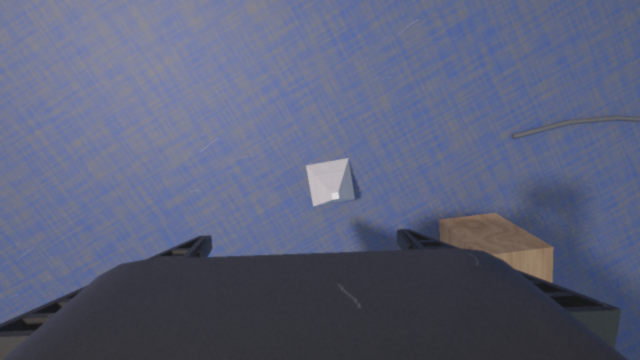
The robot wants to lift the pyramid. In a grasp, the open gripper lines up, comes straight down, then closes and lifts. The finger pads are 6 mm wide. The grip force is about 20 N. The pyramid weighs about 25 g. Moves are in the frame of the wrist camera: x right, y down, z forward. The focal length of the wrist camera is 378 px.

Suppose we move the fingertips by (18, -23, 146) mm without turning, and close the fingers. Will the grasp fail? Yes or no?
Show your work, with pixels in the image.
Open fingertips: (283, 185) and (382, 183)
Their height above the table: 29 mm
Way in: clear.
The fingers overlap it by 19 mm from their tips.
Width at the pads: 18 mm
Once gripped, the pads press on it about 20° from head-on.
Weight: about 25 g
Center of mass: (331, 186), 5 mm horizontally from the middle of where it's gripped
The pads can hold that.
Answer: No
